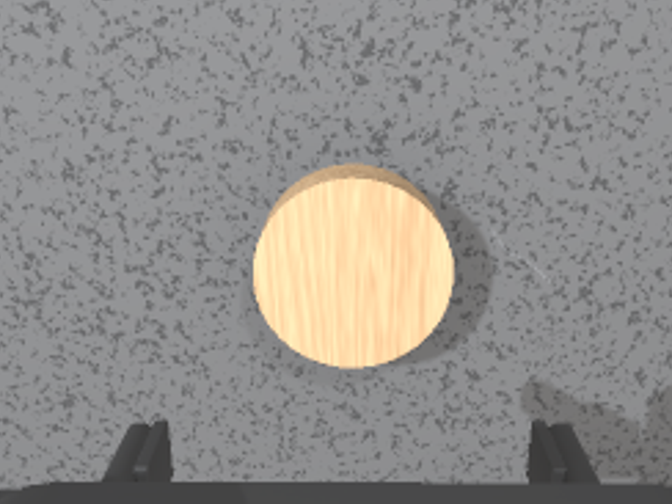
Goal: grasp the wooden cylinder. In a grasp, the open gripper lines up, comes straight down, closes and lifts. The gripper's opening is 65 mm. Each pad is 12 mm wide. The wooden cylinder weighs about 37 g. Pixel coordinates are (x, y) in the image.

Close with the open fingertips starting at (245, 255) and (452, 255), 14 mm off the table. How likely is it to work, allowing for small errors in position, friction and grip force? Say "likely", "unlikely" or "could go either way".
could go either way
